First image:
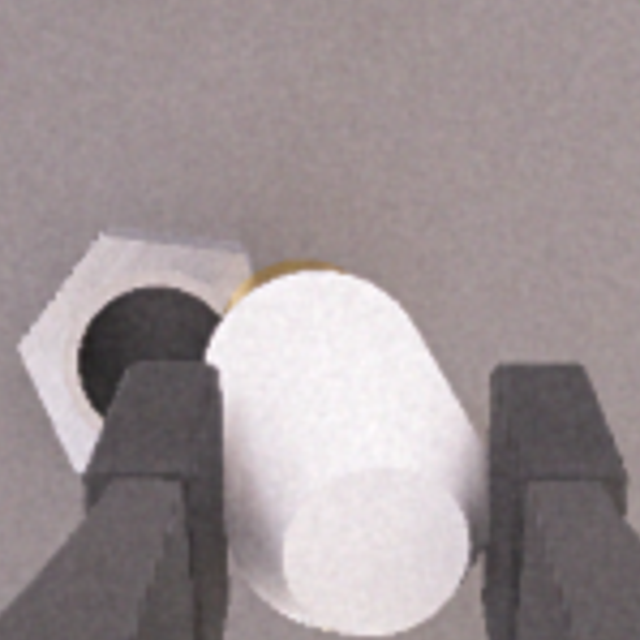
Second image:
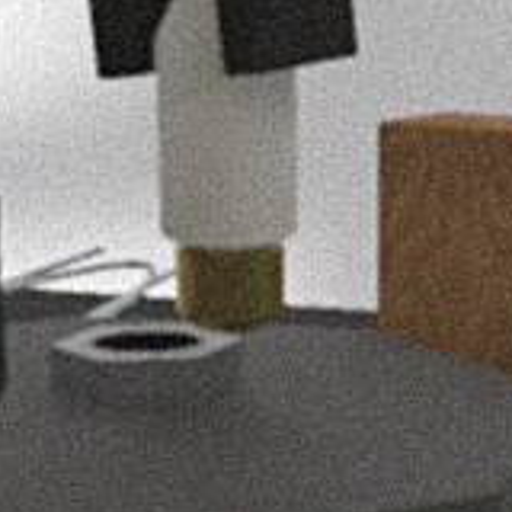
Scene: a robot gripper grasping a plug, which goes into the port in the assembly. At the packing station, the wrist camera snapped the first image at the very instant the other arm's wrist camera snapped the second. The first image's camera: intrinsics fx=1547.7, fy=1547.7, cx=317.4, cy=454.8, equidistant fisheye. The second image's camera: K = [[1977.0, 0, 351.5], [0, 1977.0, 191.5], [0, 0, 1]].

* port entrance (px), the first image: [157, 364]
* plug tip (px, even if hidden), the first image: [297, 330]
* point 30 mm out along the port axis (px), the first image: [135, 455]
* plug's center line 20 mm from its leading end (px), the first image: [323, 403]
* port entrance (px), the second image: [146, 341]
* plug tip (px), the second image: [231, 321]
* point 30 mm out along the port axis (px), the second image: [142, 142]
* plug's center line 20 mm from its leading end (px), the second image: [228, 188]
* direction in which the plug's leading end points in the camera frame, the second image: [0.00, 0.97, 0.25]
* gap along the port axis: 4.3 mm
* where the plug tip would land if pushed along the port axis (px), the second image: [231, 350]
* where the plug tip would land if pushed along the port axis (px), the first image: [296, 320]
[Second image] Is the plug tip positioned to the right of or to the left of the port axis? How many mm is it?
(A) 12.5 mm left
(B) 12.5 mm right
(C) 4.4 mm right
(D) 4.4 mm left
B
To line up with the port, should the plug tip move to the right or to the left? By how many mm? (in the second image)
12.5 mm left
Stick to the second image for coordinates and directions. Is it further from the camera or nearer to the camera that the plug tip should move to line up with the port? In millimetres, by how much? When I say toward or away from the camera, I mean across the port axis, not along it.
7.7 mm further
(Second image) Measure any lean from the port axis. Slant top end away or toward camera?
away
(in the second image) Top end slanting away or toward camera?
toward
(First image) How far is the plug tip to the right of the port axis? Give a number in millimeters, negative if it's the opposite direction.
+14.0
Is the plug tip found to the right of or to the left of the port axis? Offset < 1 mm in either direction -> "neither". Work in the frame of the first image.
right
